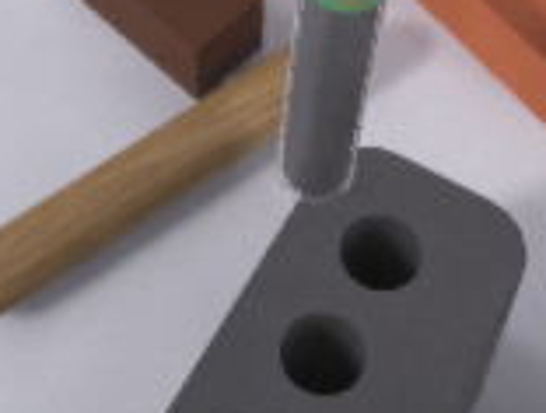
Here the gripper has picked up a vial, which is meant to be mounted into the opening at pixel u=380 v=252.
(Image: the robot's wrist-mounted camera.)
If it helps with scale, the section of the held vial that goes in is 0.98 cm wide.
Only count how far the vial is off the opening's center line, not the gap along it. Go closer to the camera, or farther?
Farther.
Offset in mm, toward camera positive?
7.4 mm
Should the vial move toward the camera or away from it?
away
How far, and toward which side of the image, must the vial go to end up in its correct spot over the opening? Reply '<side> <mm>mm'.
right 10.5mm
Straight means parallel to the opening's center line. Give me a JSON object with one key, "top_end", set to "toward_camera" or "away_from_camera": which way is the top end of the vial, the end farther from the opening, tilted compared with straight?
{"top_end": "away_from_camera"}
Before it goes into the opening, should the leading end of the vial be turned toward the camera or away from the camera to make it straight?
away
